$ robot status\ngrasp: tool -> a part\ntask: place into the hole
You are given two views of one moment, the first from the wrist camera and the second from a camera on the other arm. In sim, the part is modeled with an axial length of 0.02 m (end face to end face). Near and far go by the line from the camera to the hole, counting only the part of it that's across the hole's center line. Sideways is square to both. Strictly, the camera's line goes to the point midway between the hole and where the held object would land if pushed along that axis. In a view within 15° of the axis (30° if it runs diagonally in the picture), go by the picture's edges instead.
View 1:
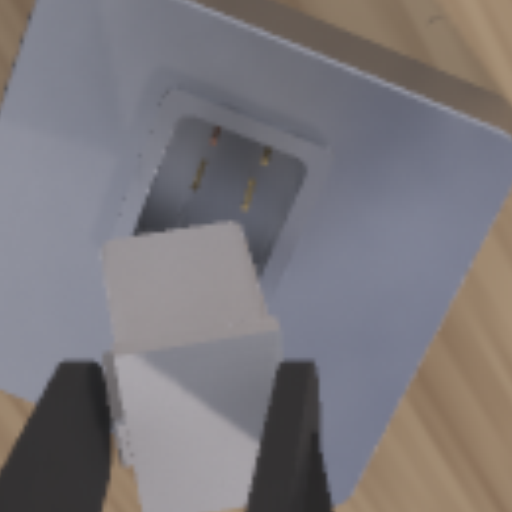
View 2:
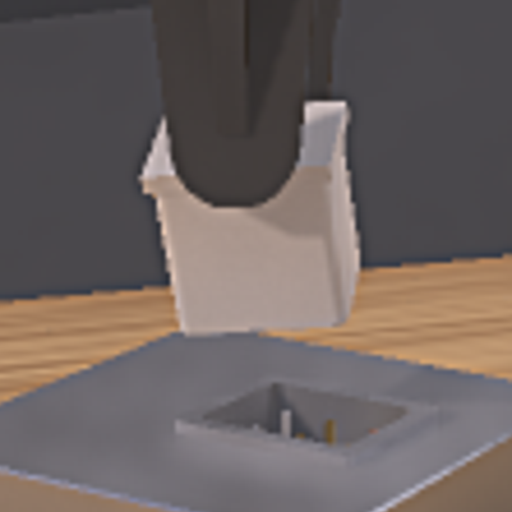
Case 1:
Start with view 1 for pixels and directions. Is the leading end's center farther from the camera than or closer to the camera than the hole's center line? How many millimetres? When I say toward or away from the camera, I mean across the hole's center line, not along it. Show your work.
View 1: leading end at (179, 305), hole at (214, 211)
View 2: leading end at (272, 297), hole at (307, 413)
Let g be the gap along the axis, d the offset away from view 1's camera, and s the offset to the right in view 1
s ≈ -0.6 mm
In view 1 it looks 10.3 mm out along the axis: 0.47 g + 0.88 d = 10.3
In view 2 it looks 13.0 mm out along the axis: 0.95 g + 0.16 d - 0.28 s = 13.0
Solving: g = 12.7 mm, d = 4.9 mm
Final answer: Farther, 4.9 mm
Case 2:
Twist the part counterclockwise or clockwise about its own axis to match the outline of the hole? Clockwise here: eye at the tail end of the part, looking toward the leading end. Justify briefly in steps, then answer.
Across its leading end, its midline runs from (110, 317) to (248, 294)
Matched to the hole, that would run from (113, 291) to (244, 319)
So it's rolled about 25° counterclockwise
Final answer: Clockwise
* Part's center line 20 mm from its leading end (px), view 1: (208, 428)
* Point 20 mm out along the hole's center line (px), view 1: (186, 305)
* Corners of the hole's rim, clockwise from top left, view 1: (180, 110), (311, 163), (248, 306), (123, 258)
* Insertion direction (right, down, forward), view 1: [-0.06, -0.47, 0.88]
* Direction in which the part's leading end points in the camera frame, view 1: [-0.33, -0.53, 0.78]
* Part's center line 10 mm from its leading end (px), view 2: (259, 220)
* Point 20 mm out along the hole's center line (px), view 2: (307, 240)
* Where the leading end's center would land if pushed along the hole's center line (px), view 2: (272, 405)
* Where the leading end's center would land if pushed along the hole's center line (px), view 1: (198, 247)
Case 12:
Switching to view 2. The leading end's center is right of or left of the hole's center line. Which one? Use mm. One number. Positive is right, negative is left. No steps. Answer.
-3.9
